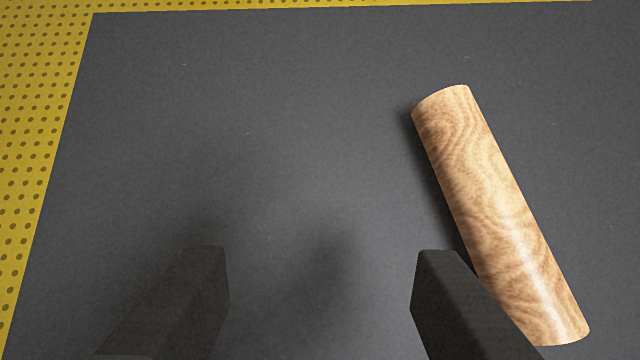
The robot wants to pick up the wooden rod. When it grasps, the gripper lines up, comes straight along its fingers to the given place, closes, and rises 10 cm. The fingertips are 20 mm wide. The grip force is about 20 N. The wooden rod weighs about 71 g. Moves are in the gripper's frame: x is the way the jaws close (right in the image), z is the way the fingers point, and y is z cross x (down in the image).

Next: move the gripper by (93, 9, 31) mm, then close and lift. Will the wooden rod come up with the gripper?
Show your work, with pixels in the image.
Open fingertips: (471, 250) and (602, 252)
Their height above the table: 42 mm
Way in: clear.
Between the pads: nothing. They close 3 mm short of it.
Answer: No

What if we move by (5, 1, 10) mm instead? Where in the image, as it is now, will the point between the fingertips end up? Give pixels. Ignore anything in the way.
(334, 261)

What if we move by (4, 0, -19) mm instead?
(335, 336)

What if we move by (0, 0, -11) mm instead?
(320, 308)

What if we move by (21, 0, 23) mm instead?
(375, 239)

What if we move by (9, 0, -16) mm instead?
(357, 326)
